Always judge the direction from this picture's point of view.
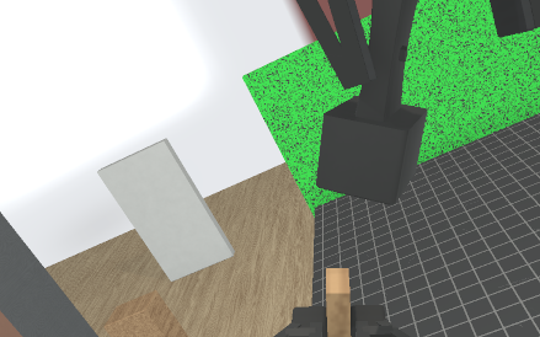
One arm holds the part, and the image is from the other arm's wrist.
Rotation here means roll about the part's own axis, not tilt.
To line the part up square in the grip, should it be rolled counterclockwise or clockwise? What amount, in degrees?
Counterclockwise, 19°

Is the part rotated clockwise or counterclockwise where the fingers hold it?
Clockwise
